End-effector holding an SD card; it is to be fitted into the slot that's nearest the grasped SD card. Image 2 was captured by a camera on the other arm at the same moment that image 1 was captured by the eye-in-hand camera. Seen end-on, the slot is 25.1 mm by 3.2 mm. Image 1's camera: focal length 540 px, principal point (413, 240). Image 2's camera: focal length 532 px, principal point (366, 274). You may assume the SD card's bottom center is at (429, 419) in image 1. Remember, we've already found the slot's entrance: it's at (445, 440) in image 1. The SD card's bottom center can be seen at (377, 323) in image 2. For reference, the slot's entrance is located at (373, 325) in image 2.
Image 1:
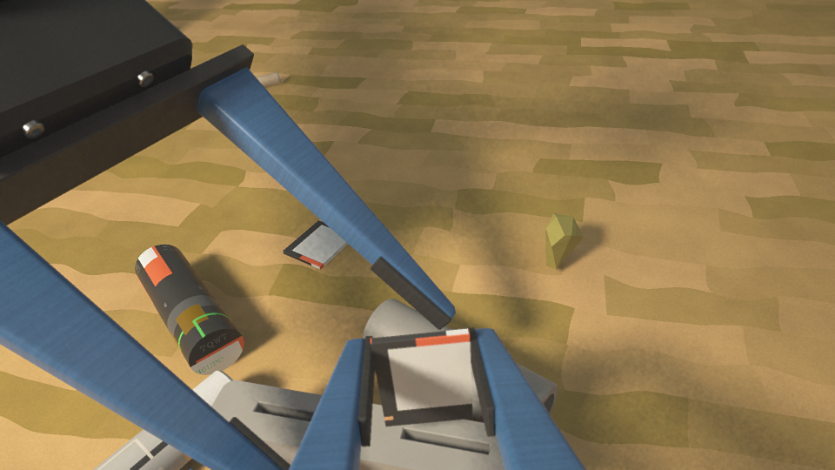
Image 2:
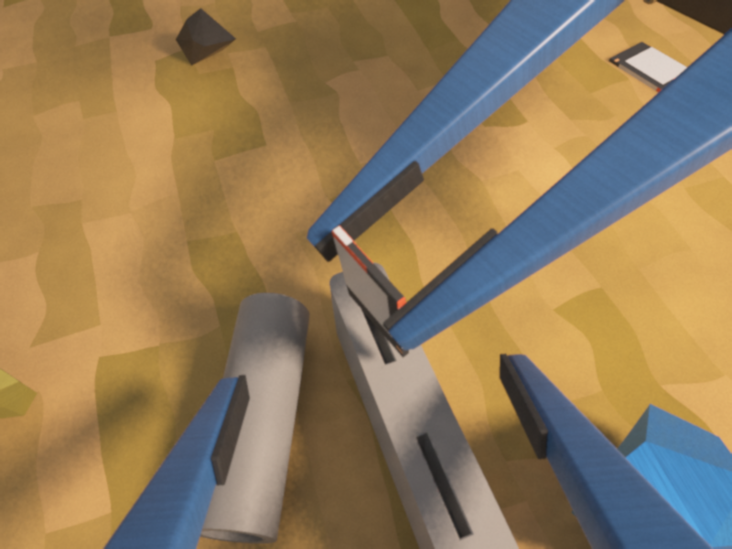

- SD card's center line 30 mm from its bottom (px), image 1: (420, 341)
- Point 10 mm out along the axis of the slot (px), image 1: (444, 421)
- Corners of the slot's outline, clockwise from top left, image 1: (403, 428), (490, 443), (488, 454), (401, 437)
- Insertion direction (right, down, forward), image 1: [0.06, 0.76, 0.64]
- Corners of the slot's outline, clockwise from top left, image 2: (353, 292), (363, 289), (395, 360), (384, 364)
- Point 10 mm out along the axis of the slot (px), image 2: (373, 307)
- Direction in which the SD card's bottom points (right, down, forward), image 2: [0.09, 0.49, 0.86]
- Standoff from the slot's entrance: 8.7 mm
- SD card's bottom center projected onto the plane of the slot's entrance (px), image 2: (378, 338)
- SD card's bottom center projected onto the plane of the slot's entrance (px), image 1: (430, 436)

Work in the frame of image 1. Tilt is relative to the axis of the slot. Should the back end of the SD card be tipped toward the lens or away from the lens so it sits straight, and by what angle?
Toward the lens, 6°

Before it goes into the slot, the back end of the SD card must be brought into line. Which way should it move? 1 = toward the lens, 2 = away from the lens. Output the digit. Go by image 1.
1

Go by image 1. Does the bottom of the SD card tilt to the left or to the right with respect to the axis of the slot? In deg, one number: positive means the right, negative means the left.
1

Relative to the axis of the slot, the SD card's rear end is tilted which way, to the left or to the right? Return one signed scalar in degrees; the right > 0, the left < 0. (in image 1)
-1

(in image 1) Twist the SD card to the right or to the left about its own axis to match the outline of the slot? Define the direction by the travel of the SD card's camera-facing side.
Left

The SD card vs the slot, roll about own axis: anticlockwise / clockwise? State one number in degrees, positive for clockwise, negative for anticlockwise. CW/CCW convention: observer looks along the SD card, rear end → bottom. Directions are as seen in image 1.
-16

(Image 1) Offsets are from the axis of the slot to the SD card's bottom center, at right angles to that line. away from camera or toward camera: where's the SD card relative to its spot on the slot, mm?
away from camera, 1.4 mm

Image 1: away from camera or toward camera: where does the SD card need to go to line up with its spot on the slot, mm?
toward camera, 1.4 mm

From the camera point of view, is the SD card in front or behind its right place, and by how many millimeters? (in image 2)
In front, 4.3 mm
